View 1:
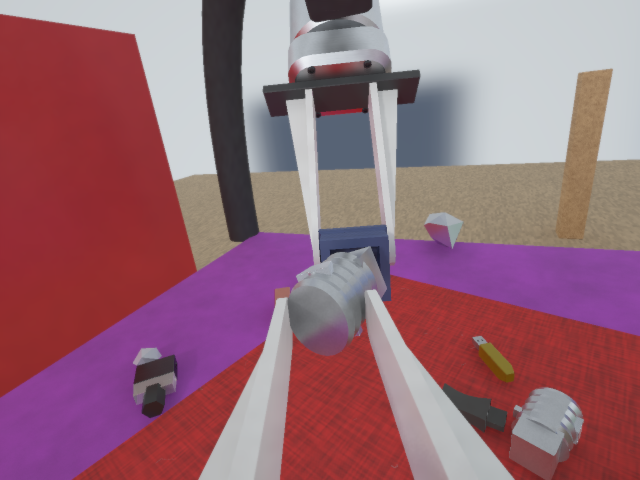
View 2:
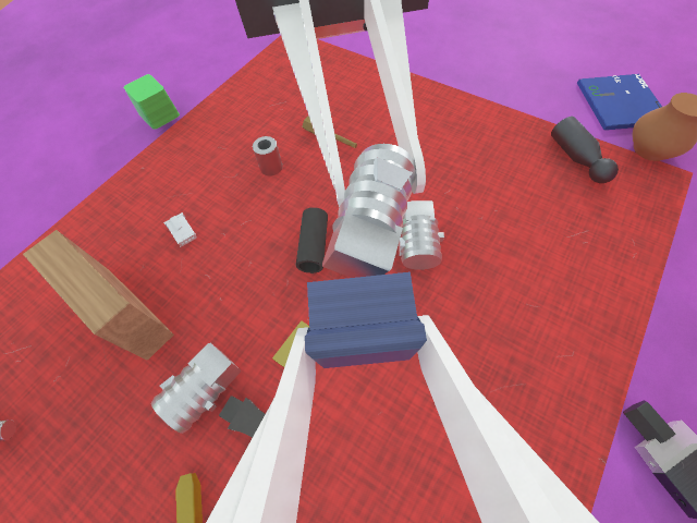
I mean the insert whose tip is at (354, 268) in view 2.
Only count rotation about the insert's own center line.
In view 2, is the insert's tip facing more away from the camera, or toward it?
toward
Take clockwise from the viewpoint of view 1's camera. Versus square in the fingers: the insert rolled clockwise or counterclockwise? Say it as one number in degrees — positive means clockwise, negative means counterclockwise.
-19
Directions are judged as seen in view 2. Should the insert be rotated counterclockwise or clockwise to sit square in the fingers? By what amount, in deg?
19° counterclockwise
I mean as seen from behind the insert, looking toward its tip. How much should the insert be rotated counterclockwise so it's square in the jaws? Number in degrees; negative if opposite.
-19
